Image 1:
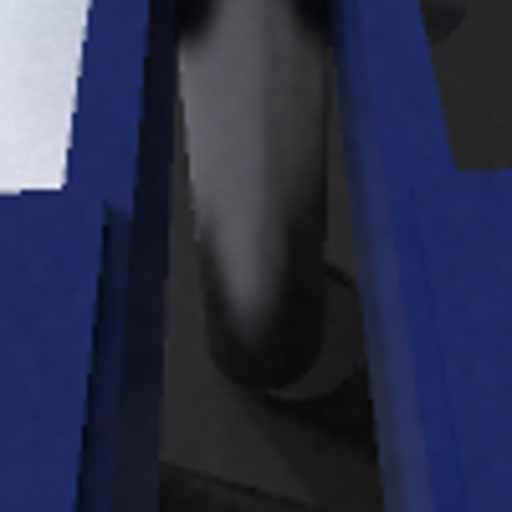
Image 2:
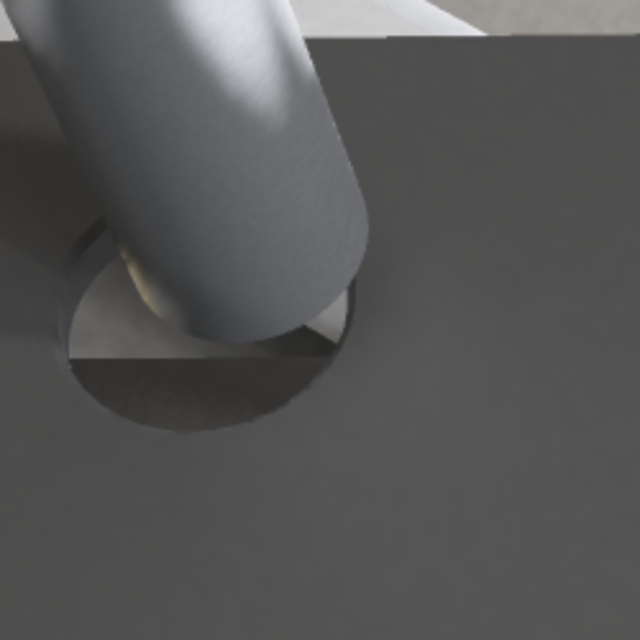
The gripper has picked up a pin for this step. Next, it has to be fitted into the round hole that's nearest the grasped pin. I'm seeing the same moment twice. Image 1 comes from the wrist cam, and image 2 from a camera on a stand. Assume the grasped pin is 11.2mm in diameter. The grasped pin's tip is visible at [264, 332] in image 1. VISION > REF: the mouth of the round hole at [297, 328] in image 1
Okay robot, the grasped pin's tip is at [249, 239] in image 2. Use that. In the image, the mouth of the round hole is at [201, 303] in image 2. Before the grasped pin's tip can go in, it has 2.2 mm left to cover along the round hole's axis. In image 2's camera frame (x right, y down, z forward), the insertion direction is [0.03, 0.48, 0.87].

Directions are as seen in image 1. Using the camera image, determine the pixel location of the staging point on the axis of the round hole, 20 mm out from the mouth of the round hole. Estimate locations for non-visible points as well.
[280, 235]

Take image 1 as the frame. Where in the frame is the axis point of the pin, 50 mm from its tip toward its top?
[254, 55]

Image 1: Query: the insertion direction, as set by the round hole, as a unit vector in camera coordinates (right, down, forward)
[0.07, 0.63, 0.78]

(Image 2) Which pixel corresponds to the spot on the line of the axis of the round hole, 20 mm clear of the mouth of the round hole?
[119, 38]

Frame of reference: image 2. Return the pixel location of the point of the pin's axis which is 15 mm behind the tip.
[167, 49]

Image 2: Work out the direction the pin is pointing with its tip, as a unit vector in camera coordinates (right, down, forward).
[0.10, 0.46, 0.88]

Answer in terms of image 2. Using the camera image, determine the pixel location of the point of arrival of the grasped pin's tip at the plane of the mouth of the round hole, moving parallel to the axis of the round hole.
[256, 266]

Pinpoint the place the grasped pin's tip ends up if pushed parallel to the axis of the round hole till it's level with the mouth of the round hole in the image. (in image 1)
[266, 341]

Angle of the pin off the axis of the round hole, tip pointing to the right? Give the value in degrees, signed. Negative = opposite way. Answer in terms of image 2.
4

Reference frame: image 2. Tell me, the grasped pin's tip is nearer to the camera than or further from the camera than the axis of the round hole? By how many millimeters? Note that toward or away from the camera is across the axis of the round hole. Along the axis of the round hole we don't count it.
Further, 1.2 mm

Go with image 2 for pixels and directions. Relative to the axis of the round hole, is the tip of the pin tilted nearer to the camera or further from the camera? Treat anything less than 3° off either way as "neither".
neither

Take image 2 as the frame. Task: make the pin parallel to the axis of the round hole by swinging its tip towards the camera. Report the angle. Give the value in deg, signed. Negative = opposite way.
0
